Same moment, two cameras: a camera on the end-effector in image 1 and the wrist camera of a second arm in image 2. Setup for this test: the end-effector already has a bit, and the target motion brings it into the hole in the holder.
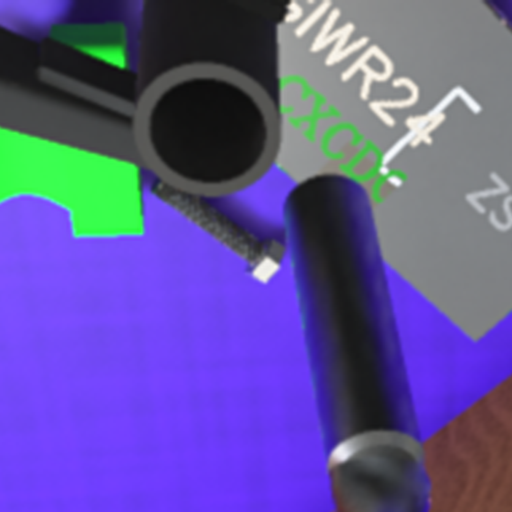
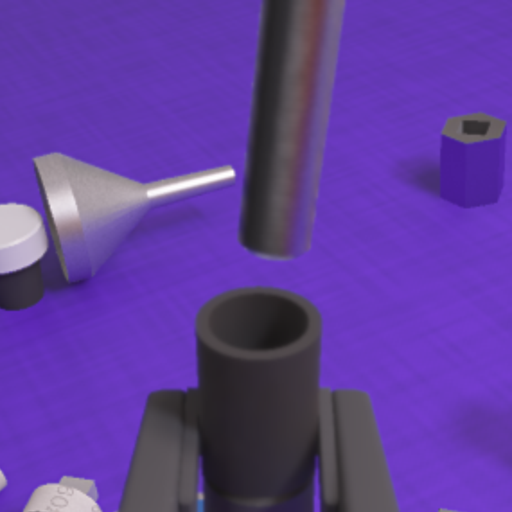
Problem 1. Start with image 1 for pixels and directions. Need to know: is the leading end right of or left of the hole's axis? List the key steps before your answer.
Leading end at (325, 203), hole at (208, 131)
Gap along the axis ≈ 1.6 mm
Pushed straight in, it lands at (325, 195)
Its miss has a component of 115.3 px right
Scale that way ≈ 8.64 px/mm
Offset = 115.3 / 8.64 = 13.3 mm
Answer: Right
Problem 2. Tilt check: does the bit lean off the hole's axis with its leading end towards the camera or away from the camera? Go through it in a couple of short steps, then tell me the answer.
If it were straight, the bit would be seen about 32° from end-on
It's seen about 42° from end-on
Its back end leans 42 - 32 = 10° away from the camera, so its leading end points towards the camera
Answer: Towards
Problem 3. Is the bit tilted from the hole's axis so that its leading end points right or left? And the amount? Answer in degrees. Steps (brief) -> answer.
Leading end at (325, 203)
30 mm back along its center line: (362, 390)
If it were straight, that would be at (336, 358)
The difference has a component of 26.5 px right
At about 9.33 px/mm, that's 26.5 / 9.33 = 2.8 mm
Its back end leans asin(2.8 / 30) = 5° that way, so its leading end points left
Answer: Left, 5°
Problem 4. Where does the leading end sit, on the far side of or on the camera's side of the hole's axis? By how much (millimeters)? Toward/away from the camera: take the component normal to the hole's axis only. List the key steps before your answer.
Image 1: leading end at (325, 203), hole at (208, 131)
Image 2: leading end at (273, 248), hole at (258, 321)
Let g be the gap along the axis, d the offset away from image 1's camera, and s the offset to the right in image 1
s ≈ 13.3 mm
In image 1 it looks 7.1 mm out along the axis: 0.5 g + 0.87 d - 0.06 s = 7.1
In image 2 it looks 10.2 mm out along the axis: 0.82 g + 0.23 d + 0.52 s = 10.2
Solving: g = 1.7 mm, d = 8.1 mm
Answer: Far side, 8.1 mm
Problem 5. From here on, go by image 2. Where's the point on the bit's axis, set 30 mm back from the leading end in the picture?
(299, 27)
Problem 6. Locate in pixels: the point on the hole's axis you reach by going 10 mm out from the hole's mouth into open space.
(258, 255)
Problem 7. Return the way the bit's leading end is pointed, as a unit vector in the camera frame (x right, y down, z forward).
[-0.11, 0.85, 0.52]
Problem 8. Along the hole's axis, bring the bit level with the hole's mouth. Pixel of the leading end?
(272, 258)
